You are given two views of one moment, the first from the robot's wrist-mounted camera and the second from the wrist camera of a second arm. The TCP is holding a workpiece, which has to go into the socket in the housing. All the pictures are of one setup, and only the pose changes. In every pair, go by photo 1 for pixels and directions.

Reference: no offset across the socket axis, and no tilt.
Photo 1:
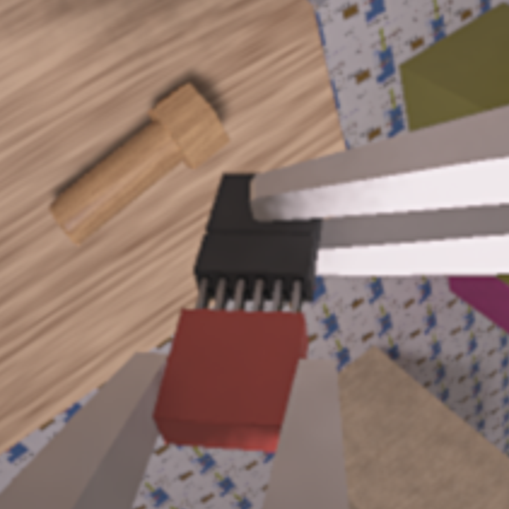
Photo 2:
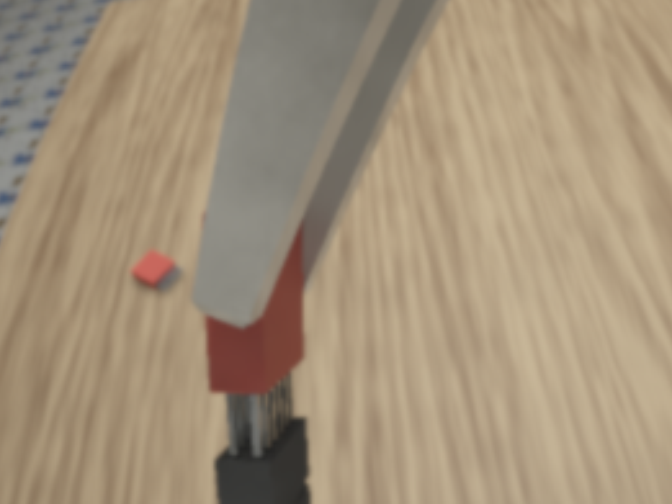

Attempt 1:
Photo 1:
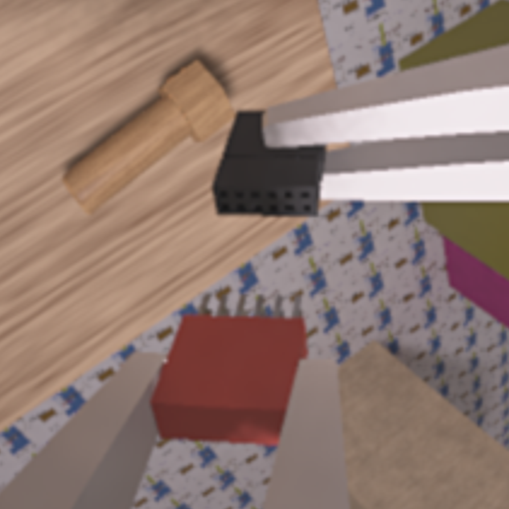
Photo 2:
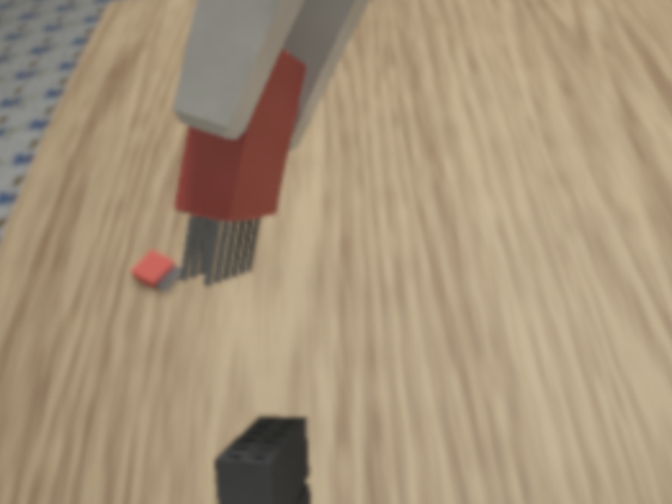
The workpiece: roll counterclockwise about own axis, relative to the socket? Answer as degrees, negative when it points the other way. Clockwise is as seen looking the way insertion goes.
0

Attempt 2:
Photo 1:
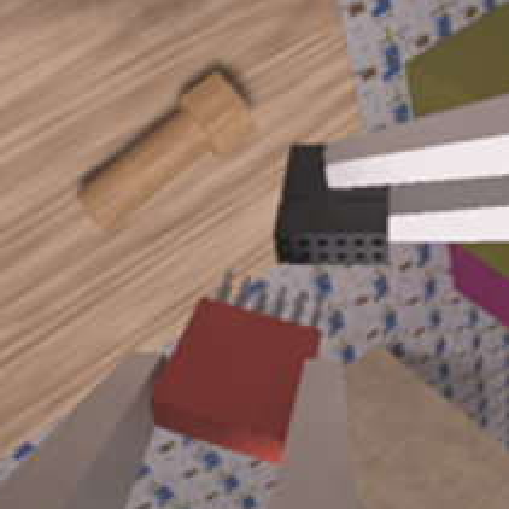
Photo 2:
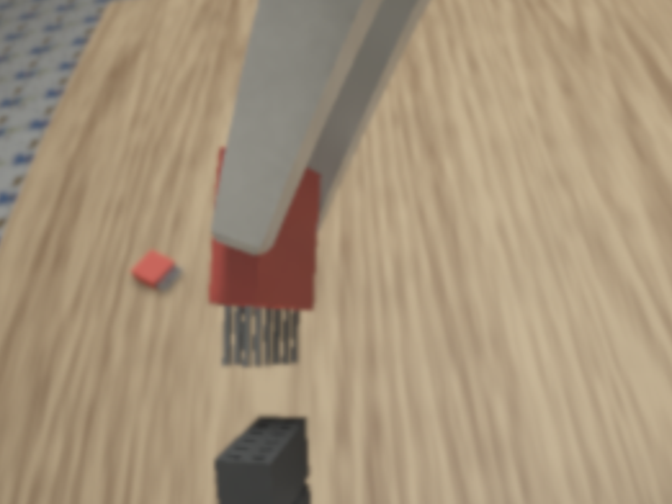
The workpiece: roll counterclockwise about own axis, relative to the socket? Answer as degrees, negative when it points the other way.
-10

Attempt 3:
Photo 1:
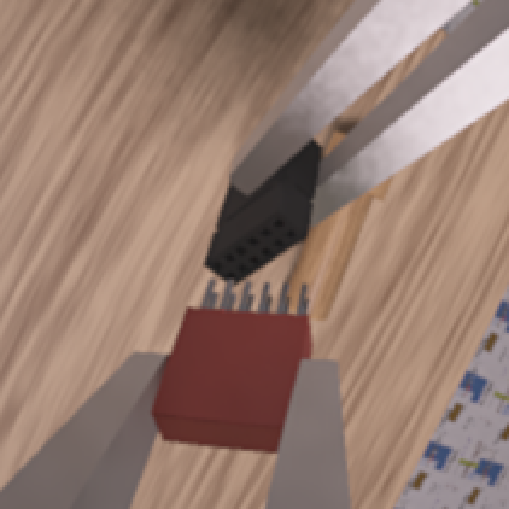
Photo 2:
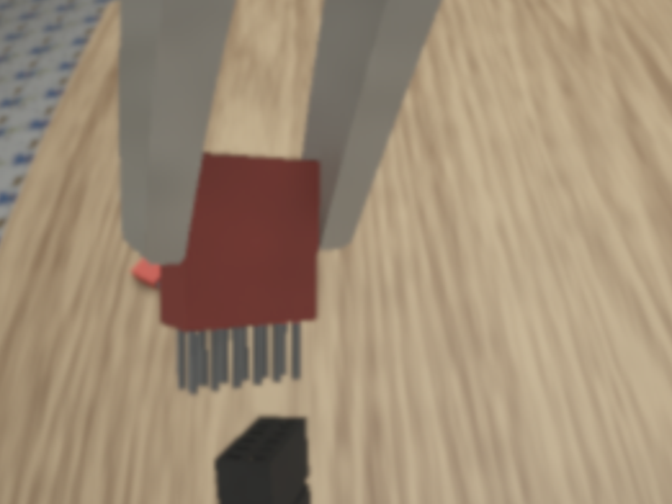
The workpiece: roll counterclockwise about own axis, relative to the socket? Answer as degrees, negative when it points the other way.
-40
